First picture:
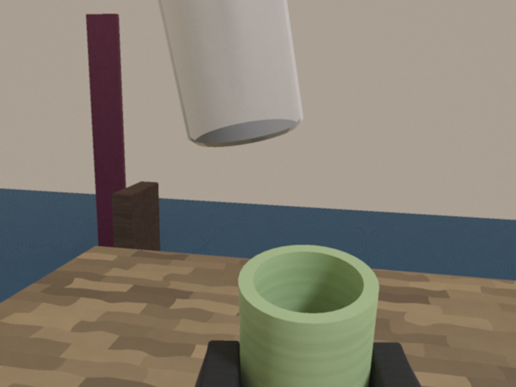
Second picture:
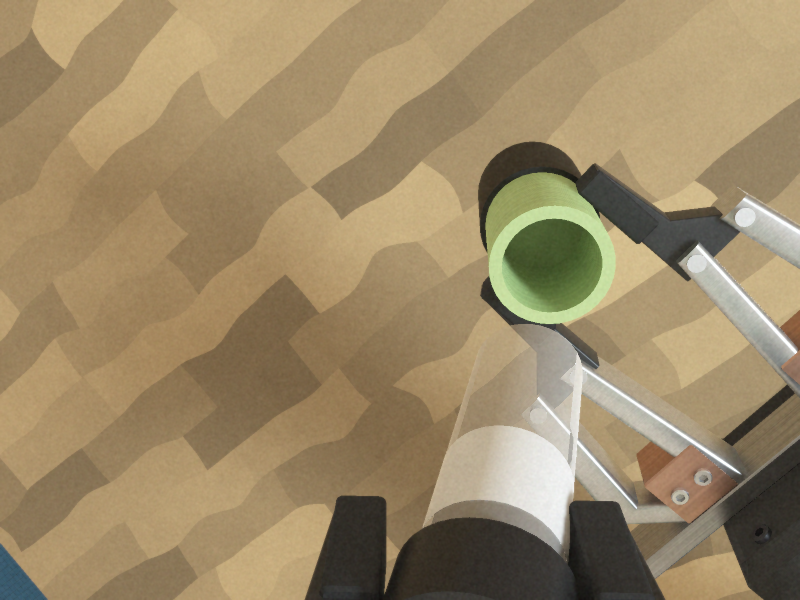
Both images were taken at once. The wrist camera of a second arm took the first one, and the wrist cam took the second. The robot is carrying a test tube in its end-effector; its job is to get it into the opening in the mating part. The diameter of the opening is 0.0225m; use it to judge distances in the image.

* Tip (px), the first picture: (246, 132)
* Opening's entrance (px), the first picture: (307, 279)
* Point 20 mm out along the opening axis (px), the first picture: (311, 189)
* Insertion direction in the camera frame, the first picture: [0.00, 0.91, 0.40]
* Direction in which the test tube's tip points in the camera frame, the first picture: [0.17, 0.93, 0.32]
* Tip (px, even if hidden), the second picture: (528, 368)
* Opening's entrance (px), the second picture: (551, 266)
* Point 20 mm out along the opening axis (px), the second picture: (561, 299)
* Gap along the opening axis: 31 mm
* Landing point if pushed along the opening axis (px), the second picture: (518, 306)
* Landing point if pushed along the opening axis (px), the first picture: (248, 281)
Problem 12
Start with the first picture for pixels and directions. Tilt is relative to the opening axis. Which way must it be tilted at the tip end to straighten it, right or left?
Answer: left
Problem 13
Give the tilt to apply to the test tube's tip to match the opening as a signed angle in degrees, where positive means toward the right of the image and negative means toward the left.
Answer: -10°
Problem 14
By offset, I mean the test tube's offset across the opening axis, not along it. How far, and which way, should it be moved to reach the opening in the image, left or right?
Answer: 12 mm right
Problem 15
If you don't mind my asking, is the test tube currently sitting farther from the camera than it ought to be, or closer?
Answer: closer
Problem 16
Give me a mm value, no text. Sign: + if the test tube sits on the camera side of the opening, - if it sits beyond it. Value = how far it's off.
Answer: 1
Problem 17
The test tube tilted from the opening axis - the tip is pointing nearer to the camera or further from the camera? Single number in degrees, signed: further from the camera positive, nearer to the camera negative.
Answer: -4
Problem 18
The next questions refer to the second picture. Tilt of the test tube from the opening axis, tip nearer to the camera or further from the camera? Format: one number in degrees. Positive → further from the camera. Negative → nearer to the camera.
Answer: -2
